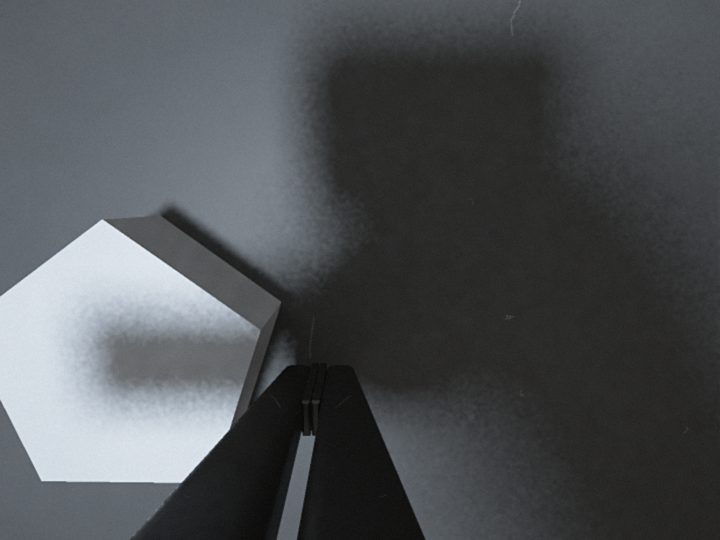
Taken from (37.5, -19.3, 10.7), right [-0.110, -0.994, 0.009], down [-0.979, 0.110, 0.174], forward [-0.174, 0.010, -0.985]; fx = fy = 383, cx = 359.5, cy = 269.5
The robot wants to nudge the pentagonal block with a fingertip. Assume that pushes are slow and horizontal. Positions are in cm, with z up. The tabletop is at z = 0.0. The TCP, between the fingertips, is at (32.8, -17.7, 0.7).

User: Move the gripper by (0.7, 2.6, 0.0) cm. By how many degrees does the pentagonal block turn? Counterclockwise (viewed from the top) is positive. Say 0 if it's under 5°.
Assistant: 0
